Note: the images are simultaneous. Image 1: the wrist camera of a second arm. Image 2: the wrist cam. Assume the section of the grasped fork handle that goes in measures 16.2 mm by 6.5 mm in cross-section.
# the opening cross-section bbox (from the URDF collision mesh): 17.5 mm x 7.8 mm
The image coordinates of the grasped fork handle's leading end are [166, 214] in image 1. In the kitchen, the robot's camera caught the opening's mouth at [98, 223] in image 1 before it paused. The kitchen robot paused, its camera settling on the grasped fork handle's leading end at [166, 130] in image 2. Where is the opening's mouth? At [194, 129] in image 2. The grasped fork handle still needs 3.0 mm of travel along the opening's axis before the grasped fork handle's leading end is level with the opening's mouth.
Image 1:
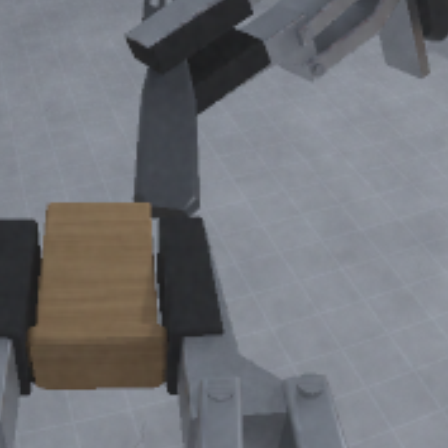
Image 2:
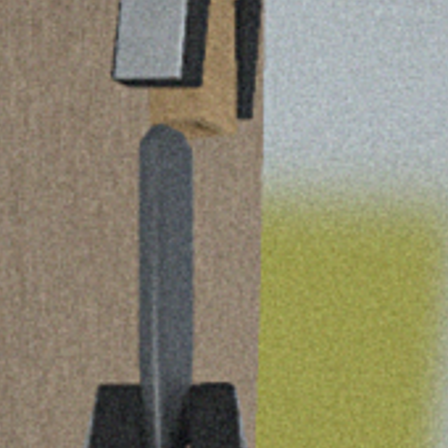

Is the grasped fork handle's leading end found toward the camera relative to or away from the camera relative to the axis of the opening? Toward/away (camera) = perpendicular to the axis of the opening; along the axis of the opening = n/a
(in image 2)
toward

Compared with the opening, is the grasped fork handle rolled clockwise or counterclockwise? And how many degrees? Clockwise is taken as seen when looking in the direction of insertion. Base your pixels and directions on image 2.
8° counterclockwise

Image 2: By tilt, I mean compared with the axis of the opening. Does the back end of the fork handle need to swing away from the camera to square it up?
Yes

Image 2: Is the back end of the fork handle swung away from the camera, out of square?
No

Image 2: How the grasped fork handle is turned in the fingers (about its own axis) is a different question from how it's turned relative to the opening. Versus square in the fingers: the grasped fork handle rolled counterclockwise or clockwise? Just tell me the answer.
counterclockwise

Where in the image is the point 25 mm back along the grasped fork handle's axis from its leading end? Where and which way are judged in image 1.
[167, 148]

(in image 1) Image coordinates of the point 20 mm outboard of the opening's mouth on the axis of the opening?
[99, 169]

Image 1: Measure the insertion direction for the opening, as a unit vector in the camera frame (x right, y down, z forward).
[0.03, 0.57, -0.82]

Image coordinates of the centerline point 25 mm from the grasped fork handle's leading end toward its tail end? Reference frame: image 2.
[166, 244]

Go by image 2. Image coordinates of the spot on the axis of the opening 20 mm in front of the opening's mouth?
[195, 213]

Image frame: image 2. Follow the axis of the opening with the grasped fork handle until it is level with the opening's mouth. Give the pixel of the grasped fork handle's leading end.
[166, 116]

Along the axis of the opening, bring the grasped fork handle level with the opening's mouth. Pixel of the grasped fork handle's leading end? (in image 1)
[167, 222]

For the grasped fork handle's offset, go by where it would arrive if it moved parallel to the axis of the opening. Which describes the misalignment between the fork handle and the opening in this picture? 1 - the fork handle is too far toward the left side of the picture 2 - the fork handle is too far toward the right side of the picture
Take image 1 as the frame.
2

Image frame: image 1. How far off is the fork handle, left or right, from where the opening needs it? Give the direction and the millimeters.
15.8 mm right

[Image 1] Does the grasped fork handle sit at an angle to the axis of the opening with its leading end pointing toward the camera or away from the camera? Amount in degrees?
1° away
